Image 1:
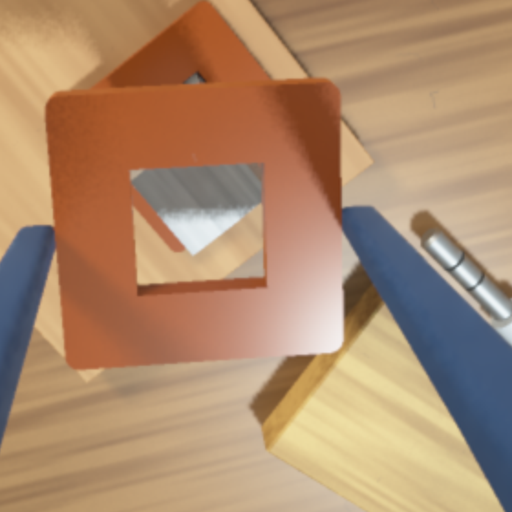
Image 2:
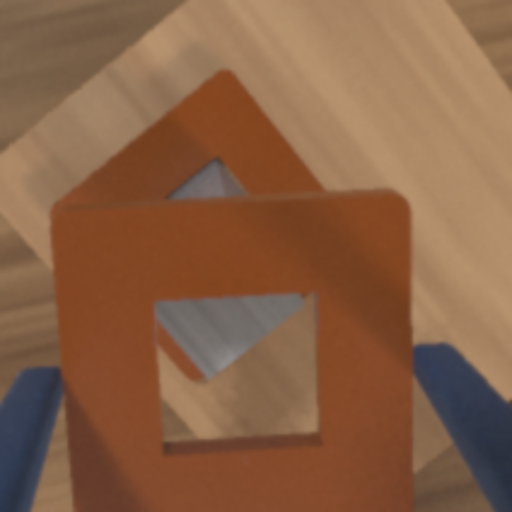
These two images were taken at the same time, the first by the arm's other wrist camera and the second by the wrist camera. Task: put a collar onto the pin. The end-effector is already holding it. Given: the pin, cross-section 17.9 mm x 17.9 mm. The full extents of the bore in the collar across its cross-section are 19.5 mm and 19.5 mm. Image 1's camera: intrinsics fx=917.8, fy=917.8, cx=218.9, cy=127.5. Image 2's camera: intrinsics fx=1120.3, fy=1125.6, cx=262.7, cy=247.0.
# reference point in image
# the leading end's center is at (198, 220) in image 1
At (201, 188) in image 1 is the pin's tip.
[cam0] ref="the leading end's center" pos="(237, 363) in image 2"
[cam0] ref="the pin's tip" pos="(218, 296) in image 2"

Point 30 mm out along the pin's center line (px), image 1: (211, 247)
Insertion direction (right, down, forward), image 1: [-0.07, -0.22, 0.97]
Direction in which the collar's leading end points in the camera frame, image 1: [-0.07, -0.23, 0.97]
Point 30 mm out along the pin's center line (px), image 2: (227, 366)
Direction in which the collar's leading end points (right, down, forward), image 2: [-0.07, -0.23, 0.97]
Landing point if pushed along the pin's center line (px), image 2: (229, 310)
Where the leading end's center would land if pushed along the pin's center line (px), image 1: (192, 177)
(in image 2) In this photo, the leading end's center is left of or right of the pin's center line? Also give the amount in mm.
Right, 1.3 mm
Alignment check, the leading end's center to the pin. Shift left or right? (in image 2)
Left
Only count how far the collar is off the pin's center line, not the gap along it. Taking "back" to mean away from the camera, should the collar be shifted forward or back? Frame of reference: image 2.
forward
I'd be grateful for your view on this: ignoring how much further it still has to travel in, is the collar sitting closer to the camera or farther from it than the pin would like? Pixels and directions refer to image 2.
farther
